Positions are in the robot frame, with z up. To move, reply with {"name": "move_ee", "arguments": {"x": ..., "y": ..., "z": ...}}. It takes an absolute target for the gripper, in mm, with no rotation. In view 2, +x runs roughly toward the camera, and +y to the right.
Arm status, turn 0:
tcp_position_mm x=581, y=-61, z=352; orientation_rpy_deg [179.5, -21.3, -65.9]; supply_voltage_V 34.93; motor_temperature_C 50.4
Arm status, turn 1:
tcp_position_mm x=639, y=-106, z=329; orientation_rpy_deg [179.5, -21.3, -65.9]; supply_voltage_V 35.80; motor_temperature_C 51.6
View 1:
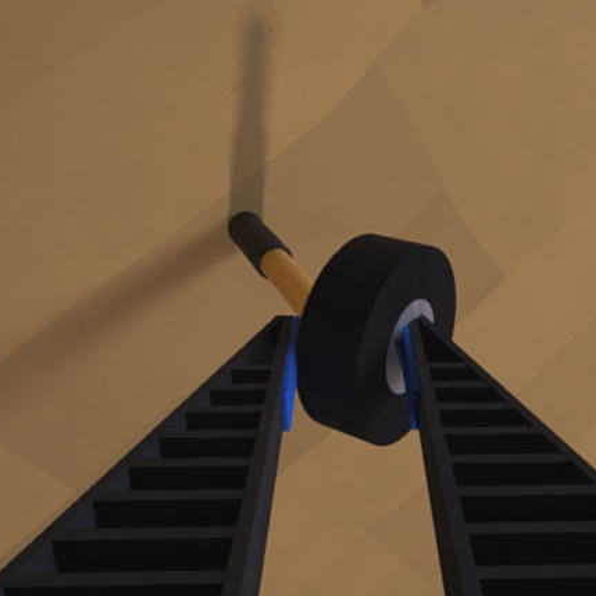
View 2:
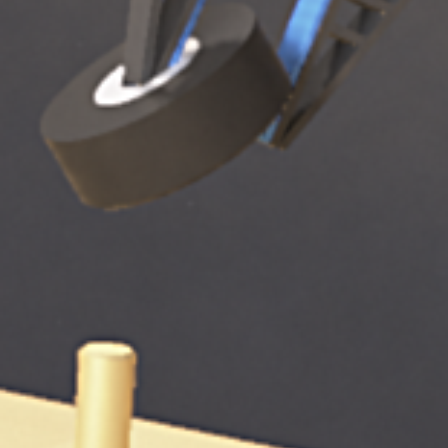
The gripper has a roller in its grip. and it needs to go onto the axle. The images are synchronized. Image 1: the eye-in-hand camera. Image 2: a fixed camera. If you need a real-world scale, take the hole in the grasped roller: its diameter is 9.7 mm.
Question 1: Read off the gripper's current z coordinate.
329
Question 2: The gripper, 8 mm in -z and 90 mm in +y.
{"name": "move_ee", "arguments": {"x": 639, "y": -16, "z": 321}}
